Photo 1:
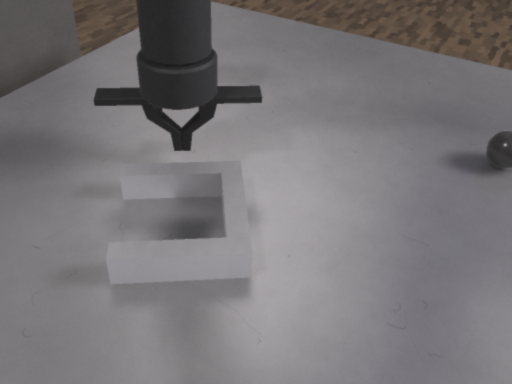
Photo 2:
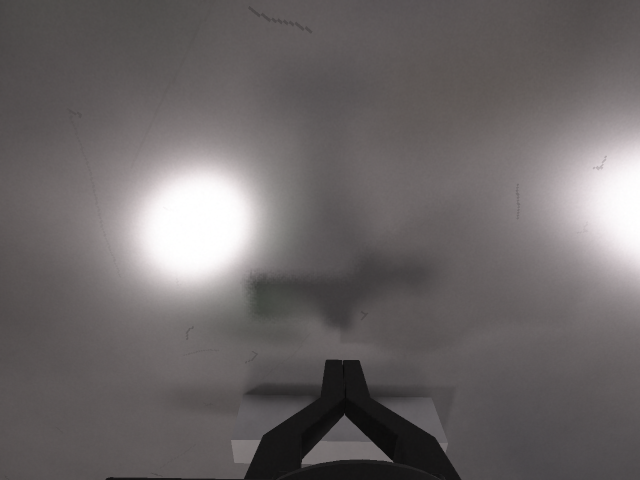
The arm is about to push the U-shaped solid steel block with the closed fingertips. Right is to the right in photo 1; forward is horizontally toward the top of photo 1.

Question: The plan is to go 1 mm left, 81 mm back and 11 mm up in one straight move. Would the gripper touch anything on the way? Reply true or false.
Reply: true
